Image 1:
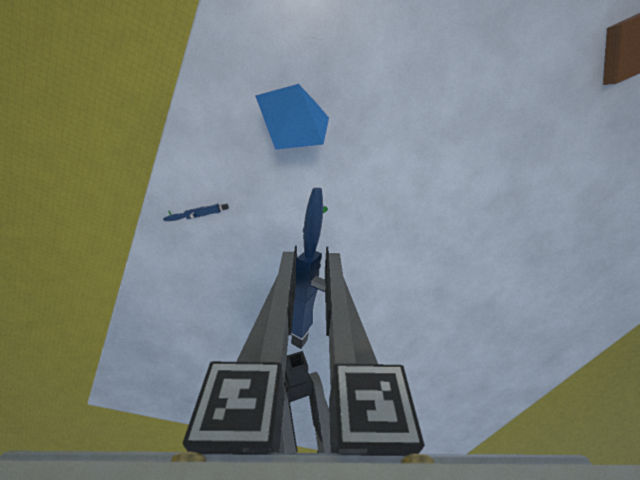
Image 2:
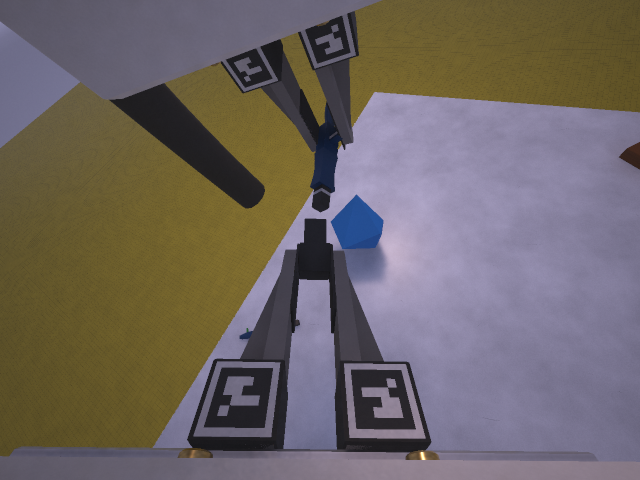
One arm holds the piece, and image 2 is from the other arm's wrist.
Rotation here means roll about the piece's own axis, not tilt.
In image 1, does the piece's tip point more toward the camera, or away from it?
Away
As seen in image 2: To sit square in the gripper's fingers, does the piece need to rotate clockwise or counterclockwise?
Clockwise
